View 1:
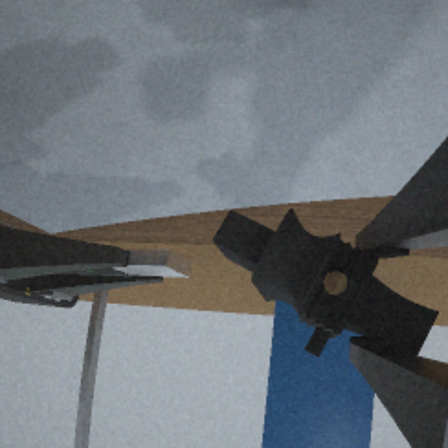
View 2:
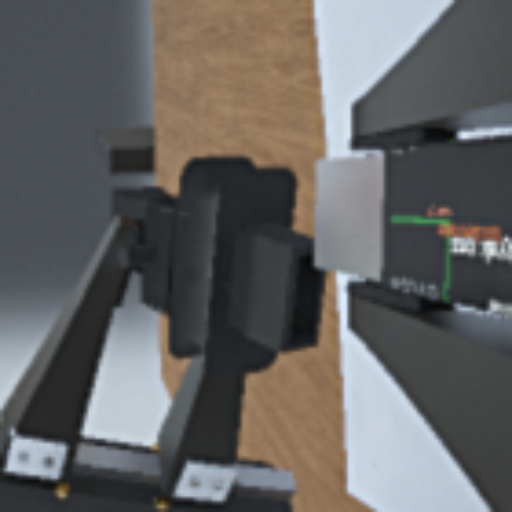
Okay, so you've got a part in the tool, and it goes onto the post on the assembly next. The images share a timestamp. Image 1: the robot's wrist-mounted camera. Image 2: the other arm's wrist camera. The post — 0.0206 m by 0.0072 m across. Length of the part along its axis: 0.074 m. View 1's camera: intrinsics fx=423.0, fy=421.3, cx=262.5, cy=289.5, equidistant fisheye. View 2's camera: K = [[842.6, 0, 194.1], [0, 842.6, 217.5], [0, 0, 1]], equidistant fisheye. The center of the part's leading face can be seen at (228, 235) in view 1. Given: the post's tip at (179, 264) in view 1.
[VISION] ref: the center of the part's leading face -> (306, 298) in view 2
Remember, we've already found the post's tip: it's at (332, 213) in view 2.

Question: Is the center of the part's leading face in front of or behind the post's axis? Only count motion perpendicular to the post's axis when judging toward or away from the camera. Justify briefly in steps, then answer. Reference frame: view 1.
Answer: View 1: leading end at (228, 235), post at (179, 264)
View 2: leading end at (306, 298), post at (332, 213)
Let g be the gap along the axis, d the offset away from view 1's camera, and s the offset downward in view 1
s ≈ -11.2 mm
In view 1 it looks 16.8 mm out along the axis: 0.87 g + 0.5 d + 0.02 s = 16.8
In view 2 it looks 19.8 mm across the axis (down is positive): -0.97 d - 0.23 s = 19.8
Solving: g = 29.8 mm, d = -17.8 mm
So: in front
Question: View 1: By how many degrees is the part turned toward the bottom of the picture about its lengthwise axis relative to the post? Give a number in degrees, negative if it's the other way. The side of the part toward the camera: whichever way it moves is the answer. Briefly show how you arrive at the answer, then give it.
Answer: Across its leading end, its midline runs from (219, 250) to (237, 221)
Matched to the post, that would run from (219, 250) to (237, 220)
So it's rolled about 2° toward the top of the picture
So: -2
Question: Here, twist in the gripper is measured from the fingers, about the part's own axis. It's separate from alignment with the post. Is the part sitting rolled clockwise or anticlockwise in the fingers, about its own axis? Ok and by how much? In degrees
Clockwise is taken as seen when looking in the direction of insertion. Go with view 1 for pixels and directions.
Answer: 11° clockwise
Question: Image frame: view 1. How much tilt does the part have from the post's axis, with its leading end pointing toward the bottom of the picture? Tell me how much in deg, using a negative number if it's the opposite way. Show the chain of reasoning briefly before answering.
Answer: Leading end at (228, 235)
50 mm back along its center line: (356, 303)
If it were straight, that would be at (373, 237)
The difference has a component of 66.7 px toward the bottom of the picture
At about 3.05 px/mm, that's 66.7 / 3.05 = 21.9 mm
Its rear end leans asin(21.9 / 50) = 26° that way, so its leading end points toward the top of the picture
So: -26
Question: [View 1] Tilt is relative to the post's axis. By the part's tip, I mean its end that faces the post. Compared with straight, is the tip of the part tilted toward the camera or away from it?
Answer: The tip is tilted 5° toward the camera.
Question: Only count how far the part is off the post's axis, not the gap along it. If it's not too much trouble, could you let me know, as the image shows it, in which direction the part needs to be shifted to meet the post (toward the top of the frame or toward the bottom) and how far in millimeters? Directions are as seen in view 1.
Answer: Toward the bottom of the frame, 11.2 mm
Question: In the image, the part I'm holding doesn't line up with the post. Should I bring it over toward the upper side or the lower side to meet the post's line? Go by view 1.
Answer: lower
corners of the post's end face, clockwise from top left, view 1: (168, 249), (192, 262), (189, 277), (166, 266)
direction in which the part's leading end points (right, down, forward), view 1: [-0.86, -0.47, 0.18]
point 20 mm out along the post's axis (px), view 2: (297, 211)
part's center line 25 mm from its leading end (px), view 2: (238, 269)
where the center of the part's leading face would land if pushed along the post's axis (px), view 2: (358, 316)
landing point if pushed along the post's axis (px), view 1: (157, 236)
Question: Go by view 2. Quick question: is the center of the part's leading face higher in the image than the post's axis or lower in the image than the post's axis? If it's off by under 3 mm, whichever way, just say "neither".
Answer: lower
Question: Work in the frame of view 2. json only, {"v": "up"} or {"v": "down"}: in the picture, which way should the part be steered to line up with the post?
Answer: {"v": "up"}
